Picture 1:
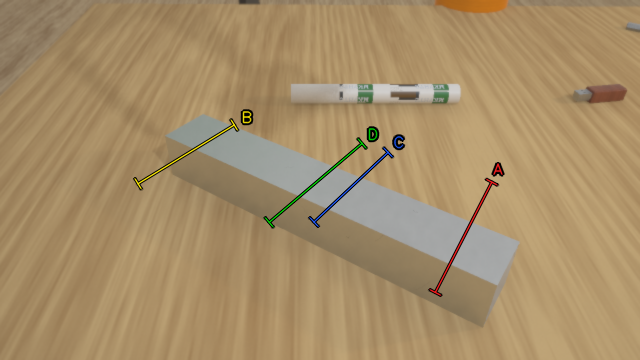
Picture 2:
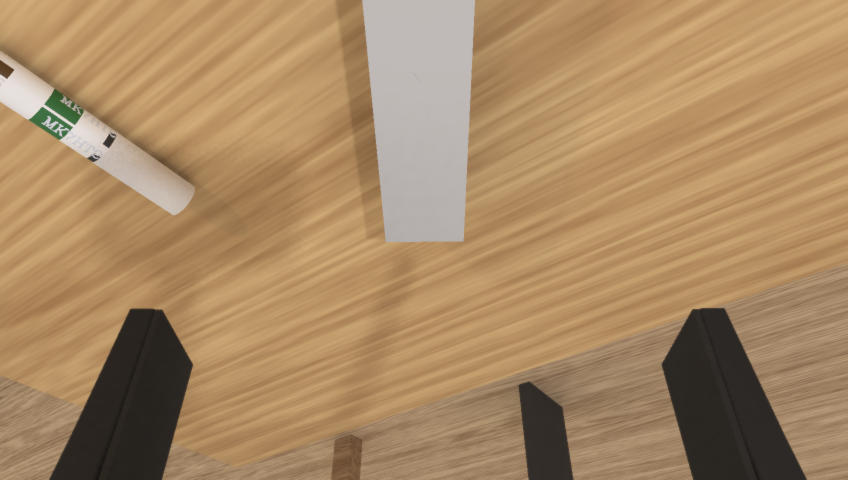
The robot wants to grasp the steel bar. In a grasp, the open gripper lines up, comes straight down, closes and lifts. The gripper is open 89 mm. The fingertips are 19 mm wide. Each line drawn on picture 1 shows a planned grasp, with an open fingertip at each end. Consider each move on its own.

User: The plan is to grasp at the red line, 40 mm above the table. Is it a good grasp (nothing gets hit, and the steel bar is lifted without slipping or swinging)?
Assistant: No.

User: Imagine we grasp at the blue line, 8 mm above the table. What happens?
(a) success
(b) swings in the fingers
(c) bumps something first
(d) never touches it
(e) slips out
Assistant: c
